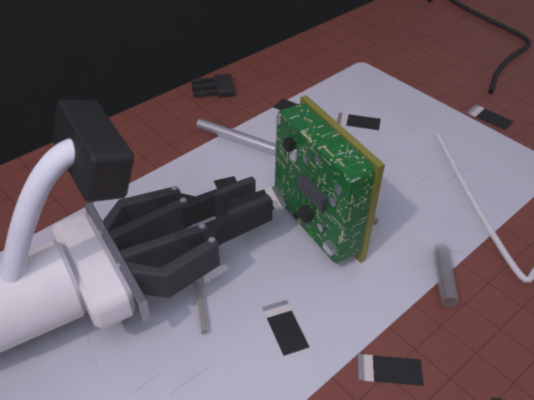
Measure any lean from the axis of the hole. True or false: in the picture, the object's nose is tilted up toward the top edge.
False

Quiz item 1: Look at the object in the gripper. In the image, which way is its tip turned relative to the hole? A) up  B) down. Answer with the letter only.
B

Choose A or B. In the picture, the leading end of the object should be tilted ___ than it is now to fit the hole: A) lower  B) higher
B

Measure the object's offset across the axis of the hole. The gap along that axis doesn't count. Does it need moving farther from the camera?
No.

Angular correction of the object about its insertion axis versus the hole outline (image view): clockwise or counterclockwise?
counterclockwise

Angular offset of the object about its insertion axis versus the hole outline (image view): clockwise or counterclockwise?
clockwise

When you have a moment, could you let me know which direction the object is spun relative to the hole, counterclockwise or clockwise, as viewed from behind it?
Clockwise

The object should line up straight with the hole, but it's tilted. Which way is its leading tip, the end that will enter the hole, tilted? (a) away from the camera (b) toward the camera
b

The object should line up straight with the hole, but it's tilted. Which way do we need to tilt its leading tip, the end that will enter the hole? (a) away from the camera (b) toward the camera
a

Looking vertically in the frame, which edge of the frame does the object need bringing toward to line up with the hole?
The bottom edge

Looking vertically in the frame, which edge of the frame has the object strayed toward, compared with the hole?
The top edge

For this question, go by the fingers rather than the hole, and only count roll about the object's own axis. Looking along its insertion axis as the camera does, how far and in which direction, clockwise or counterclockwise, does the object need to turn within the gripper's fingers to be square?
It needs to turn 12° counterclockwise in the fingers.

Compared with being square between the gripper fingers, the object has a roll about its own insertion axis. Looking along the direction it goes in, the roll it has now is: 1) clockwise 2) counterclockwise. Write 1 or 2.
1

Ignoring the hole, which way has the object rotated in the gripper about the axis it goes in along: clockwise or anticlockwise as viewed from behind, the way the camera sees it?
clockwise
